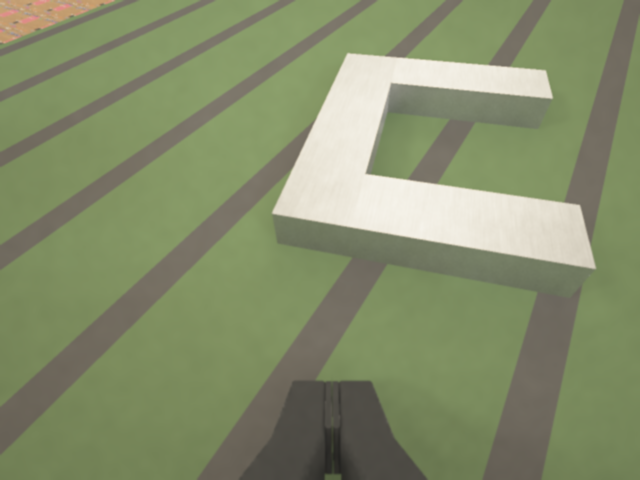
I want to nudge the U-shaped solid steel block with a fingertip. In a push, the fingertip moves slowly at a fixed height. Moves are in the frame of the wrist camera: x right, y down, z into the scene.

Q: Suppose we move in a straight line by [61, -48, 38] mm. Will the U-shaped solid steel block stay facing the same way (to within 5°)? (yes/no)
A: no

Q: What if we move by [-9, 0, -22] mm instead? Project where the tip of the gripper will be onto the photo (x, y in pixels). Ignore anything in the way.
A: [291, 447]
